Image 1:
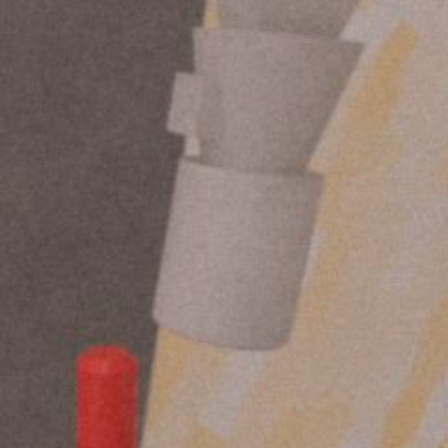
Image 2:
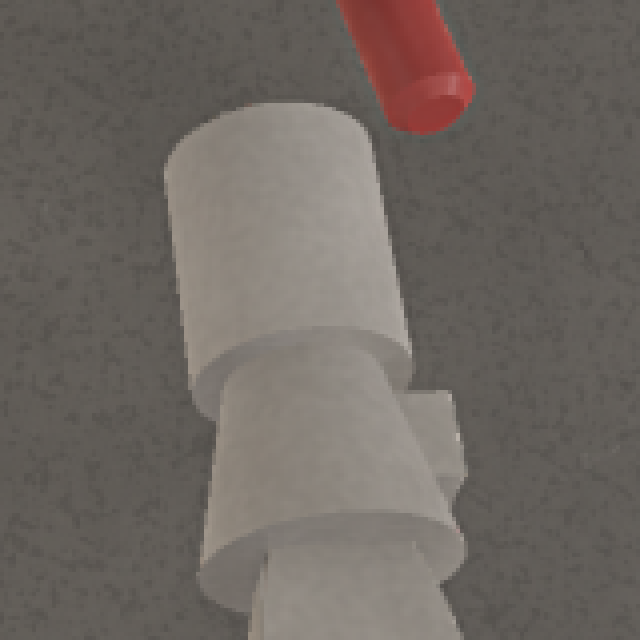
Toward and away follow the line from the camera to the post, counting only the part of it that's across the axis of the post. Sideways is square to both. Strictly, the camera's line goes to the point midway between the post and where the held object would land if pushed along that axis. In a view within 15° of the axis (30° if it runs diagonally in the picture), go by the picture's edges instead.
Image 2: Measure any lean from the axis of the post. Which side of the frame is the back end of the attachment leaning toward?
Left
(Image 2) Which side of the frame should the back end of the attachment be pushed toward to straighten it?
Right
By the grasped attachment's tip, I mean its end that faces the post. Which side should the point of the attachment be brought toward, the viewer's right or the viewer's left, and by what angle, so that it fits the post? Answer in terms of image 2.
The viewer's left, 9.4°
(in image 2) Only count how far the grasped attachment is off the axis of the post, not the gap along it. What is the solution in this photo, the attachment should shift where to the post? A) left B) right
B
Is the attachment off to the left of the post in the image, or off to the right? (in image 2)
It's off to the left.
